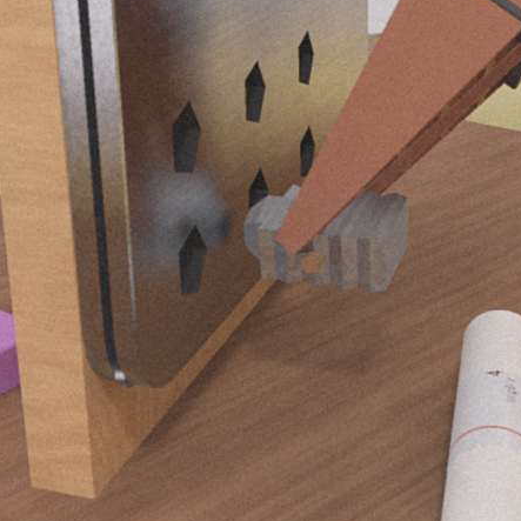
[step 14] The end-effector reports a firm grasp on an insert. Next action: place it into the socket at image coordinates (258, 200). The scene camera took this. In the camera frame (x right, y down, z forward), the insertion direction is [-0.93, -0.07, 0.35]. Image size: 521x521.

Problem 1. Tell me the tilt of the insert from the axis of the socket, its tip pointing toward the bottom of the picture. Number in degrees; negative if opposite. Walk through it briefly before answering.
Tip at [249, 228]
30 mm back along its center line: [378, 240]
If it were straight, that would be at [378, 240]
The difference has a component of 0.0 px toward the top of the picture
At about 4.56 px/mm, that's 0.0 / 4.56 = 0.0 mm
Its rear end leans asin(0.0 / 30) = 0° that way
=> 0
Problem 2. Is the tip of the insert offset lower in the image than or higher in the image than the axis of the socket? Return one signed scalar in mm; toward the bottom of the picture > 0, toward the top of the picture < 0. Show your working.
Tip at [249, 228], socket at [258, 200]
Gap along the axis ≈ 3.0 mm
Pushed straight in, it lands at [237, 226]
Its miss has a component of 28.2 px toward the bottom of the picture
Scale that way ≈ 4.23 px/mm
Offset = 28.2 / 4.23 = 6.7 mm
=> 6.7
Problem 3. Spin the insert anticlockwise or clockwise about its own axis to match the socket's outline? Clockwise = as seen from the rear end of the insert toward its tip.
Clockwise
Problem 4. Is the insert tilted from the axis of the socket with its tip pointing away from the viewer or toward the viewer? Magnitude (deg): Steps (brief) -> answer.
If it were straight, the insert would be seen about 71° from end-on
It's seen about 71° from end-on
Its rear end leans 71 - 71 = 0°
=> 0 degrees
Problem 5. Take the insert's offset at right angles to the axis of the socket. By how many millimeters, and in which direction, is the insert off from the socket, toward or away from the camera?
13.0 mm toward the camera
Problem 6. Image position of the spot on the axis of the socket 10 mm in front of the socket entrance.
[297, 203]
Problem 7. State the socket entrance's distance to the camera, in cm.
25.7 cm
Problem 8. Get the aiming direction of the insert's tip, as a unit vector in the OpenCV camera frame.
[-0.93, -0.07, 0.35]
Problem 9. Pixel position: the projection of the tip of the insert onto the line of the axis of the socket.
[269, 201]
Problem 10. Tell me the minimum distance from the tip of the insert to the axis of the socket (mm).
14.6 mm
